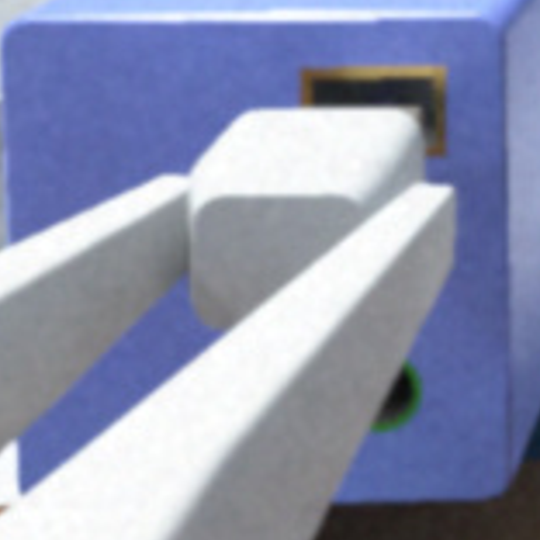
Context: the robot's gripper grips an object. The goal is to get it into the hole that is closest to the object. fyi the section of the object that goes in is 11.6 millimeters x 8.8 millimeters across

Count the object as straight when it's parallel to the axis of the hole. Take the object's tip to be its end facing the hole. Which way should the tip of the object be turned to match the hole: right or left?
Right
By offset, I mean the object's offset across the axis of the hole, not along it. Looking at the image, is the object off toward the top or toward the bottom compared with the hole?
It's off toward the bottom of the image.
